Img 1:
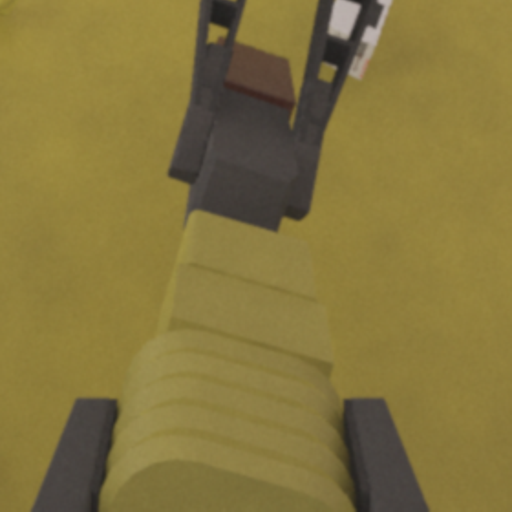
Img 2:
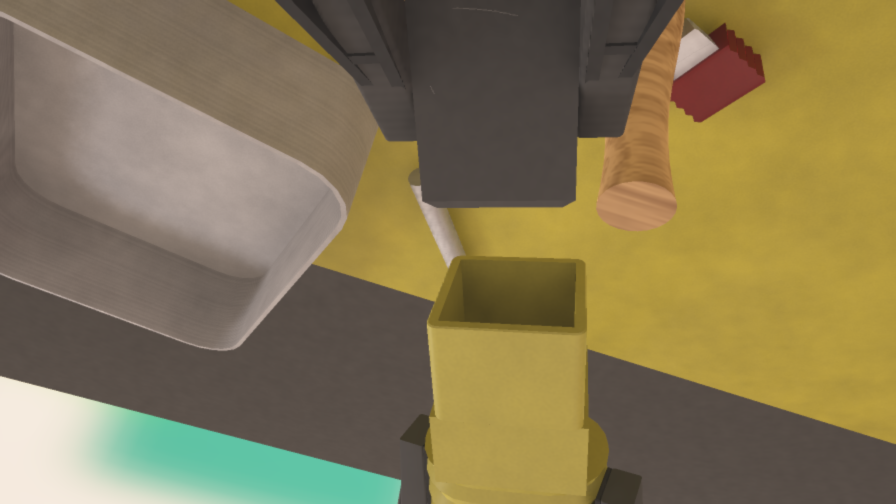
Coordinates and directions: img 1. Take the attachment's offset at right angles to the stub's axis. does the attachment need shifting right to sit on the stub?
yes

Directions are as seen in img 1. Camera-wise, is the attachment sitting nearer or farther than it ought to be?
farther

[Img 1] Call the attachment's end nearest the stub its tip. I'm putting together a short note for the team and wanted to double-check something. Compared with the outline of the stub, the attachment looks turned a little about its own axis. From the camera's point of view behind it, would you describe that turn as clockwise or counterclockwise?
Counterclockwise

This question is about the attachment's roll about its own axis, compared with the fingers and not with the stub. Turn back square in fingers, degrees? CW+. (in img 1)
-16.1°

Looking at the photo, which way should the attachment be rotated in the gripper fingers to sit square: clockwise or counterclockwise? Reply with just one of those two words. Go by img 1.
counterclockwise

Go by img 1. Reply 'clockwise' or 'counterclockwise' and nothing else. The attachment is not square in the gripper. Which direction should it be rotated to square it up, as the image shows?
counterclockwise
